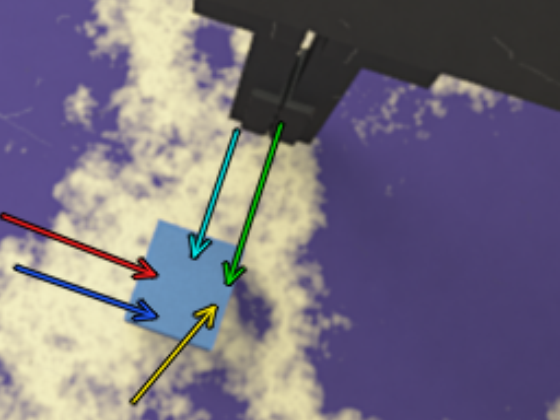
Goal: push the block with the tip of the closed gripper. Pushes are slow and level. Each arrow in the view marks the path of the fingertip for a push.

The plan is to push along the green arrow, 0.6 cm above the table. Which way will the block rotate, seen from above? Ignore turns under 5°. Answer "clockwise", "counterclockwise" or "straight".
clockwise

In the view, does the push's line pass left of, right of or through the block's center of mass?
Right of it
